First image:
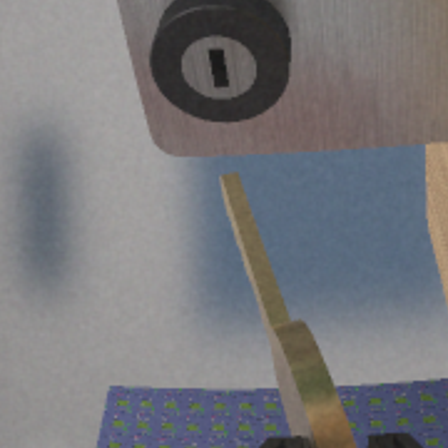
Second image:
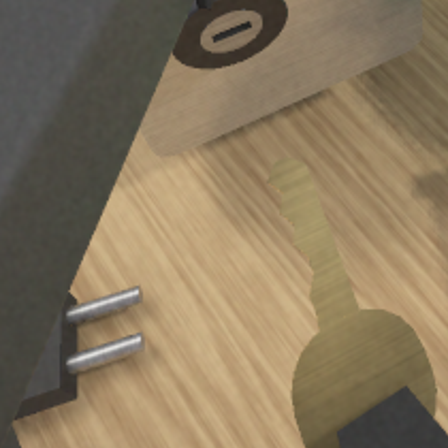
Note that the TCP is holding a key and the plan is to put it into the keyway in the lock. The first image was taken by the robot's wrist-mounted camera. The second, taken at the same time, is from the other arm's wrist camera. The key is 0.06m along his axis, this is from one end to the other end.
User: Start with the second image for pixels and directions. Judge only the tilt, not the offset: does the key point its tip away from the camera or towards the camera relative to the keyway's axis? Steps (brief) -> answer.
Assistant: If it were straight, the key would be seen about 64° from end-on
It's seen about 81° from end-on
Its back end leans 81 - 64 = 17° away from the camera, so its tip points towards the camera
Answer: Towards
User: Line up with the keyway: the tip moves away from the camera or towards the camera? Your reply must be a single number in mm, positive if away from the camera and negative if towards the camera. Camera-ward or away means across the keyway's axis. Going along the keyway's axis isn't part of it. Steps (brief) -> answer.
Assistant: The second image: tip at (281, 160), keyway at (231, 31)
The first image: tip at (228, 181), keyway at (218, 68)
Let g be the gap along the axis, d the offset away from the second image's camera, and s the offset to the right in the second image
s ≈ 0.2 mm
In the second image it looks 29.7 mm out along the axis: 0.82 g + 0.57 d = 29.7
In the first image it looks 4.8 mm across the axis (right is positive): 0.95 d - 0.31 s = 4.8
Solving: g = 32.7 mm, d = 5.1 mm
Answer: -5.1
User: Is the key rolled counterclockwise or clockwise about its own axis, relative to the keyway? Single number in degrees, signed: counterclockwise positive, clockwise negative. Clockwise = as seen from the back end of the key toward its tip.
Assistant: -2
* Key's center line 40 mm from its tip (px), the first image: (301, 391)
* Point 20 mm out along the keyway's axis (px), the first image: (206, 133)
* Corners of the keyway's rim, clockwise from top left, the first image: (207, 48), (223, 48), (229, 87), (214, 87)
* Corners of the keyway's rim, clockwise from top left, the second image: (211, 35), (249, 20), (252, 27), (214, 42)
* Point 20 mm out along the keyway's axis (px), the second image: (257, 101)
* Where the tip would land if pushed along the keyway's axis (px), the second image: (236, 42)
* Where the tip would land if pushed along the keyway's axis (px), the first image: (244, 65)
